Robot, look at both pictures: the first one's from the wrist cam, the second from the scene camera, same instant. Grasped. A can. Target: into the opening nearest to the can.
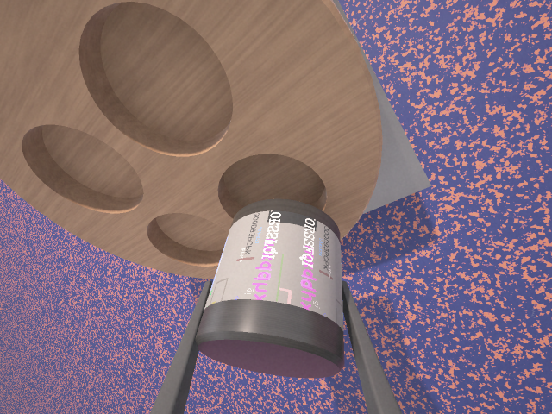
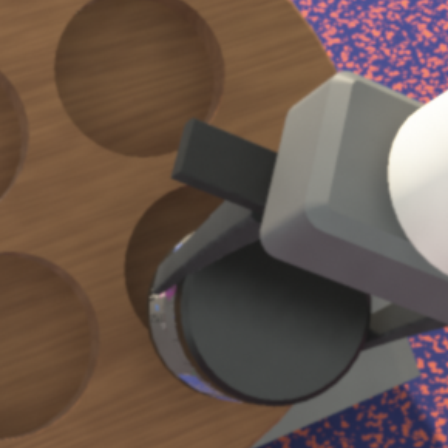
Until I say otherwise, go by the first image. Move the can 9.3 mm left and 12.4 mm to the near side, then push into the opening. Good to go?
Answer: Not yet. Tilt the can's back end 3° right and 3° to the near side, pivoting on its leading end. Then make that move, and push it straight in.
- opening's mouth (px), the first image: (271, 199)
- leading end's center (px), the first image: (285, 233)
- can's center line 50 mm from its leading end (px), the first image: (272, 325)
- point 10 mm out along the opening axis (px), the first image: (270, 212)
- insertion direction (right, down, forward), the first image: [0.08, -0.71, 0.70]
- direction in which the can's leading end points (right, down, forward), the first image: [0.14, -0.74, 0.66]
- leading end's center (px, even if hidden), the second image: (232, 309)
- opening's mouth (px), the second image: (210, 268)
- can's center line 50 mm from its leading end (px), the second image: (268, 306)
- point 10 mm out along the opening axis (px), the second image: (218, 266)
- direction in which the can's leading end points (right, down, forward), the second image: [-0.35, 0.16, 0.92]
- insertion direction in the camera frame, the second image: [-0.41, 0.19, 0.89]
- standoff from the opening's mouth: 13.5 mm
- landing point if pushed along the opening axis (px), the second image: (221, 311)
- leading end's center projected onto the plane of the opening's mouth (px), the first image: (286, 216)
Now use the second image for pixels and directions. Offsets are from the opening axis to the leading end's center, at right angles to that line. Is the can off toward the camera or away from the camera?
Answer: away from the camera
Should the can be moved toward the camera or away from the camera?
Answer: toward the camera
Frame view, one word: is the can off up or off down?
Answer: down
